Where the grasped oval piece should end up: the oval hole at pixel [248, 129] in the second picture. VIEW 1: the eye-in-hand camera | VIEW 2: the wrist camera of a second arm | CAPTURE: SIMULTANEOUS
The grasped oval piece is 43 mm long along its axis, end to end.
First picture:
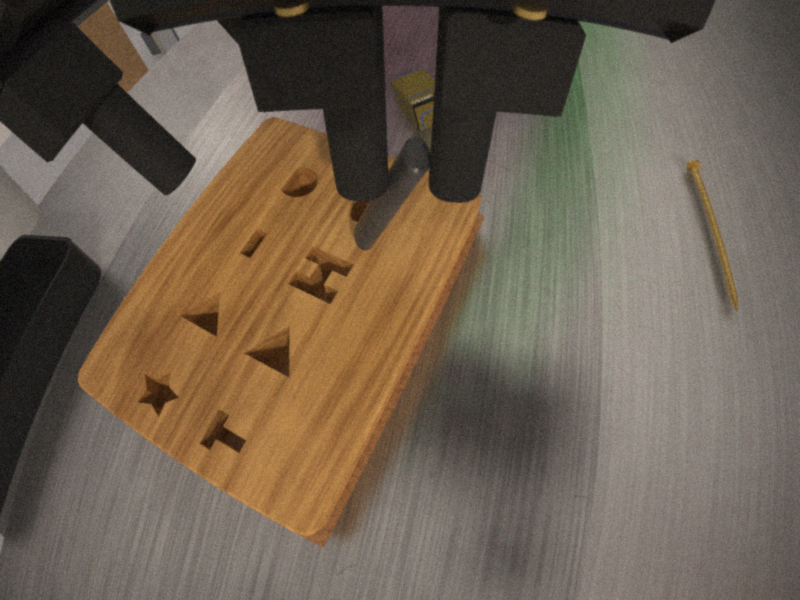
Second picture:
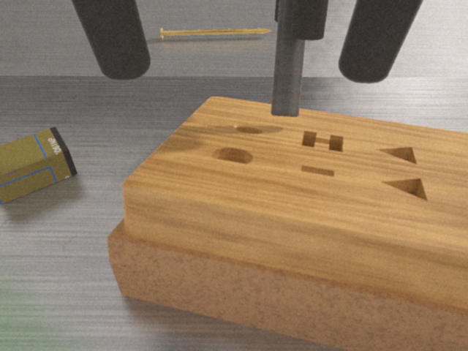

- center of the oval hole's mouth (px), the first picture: (363, 207)
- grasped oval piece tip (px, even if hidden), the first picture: (364, 235)
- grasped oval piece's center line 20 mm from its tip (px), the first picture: (385, 202)
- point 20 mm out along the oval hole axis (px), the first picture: (362, 169)
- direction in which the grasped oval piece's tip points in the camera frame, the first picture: [-0.35, 0.33, 0.87]
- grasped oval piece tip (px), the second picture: (284, 116)
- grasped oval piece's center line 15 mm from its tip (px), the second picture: (287, 77)
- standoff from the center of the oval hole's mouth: 4.9 mm
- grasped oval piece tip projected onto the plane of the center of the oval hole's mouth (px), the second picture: (283, 127)
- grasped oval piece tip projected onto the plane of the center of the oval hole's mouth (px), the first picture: (364, 243)

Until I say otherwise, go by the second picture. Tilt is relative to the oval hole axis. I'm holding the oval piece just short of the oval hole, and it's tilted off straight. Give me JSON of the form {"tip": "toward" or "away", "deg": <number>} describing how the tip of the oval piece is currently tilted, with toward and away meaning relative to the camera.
{"tip": "toward", "deg": 18}

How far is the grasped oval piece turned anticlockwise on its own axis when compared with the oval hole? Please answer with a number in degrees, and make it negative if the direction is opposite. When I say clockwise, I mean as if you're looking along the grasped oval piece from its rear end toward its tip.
+24

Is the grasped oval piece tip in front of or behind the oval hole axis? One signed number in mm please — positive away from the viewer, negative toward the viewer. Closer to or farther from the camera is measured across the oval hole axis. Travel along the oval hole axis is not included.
+5.4

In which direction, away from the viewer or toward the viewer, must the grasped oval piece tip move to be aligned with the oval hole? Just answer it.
toward

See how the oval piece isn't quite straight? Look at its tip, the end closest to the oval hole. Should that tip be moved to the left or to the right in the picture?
Left

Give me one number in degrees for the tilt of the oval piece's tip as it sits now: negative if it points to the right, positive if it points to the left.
-2°
